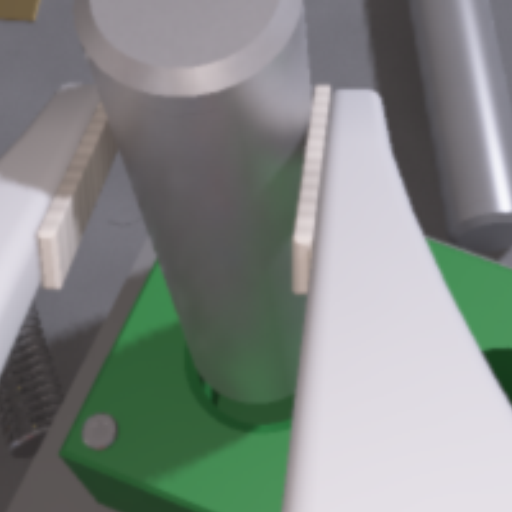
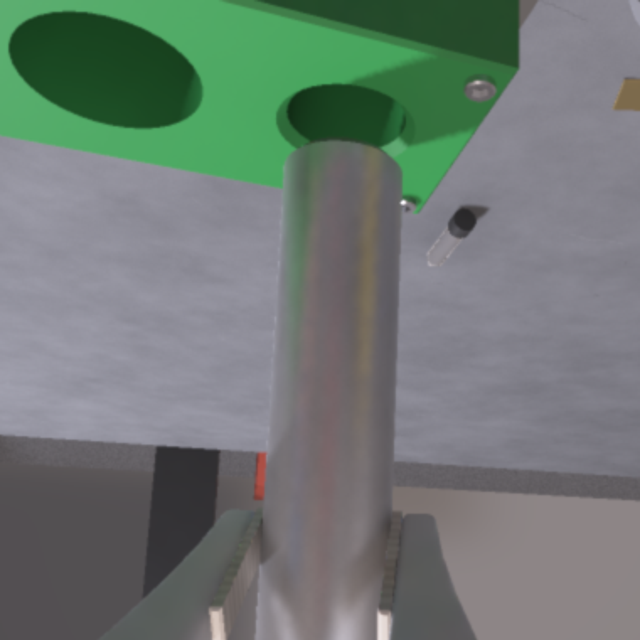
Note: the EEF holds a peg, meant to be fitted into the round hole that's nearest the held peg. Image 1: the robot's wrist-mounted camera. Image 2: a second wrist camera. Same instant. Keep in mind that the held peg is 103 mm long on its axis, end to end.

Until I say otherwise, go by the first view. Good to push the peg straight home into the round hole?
Yes. It's lined up and straight, so slide it straight in.
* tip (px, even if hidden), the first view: (260, 337)
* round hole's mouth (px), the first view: (264, 351)
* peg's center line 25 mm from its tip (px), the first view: (248, 280)
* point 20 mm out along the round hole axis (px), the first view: (255, 311)
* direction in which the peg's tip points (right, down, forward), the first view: [-0.01, 0.56, 0.83]
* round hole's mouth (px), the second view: (346, 127)
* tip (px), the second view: (344, 164)
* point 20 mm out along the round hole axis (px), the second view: (341, 219)
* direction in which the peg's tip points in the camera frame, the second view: [0.02, -0.98, 0.19]
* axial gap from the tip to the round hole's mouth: 8.2 mm
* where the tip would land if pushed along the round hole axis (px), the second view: (346, 126)
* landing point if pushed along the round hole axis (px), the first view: (264, 352)
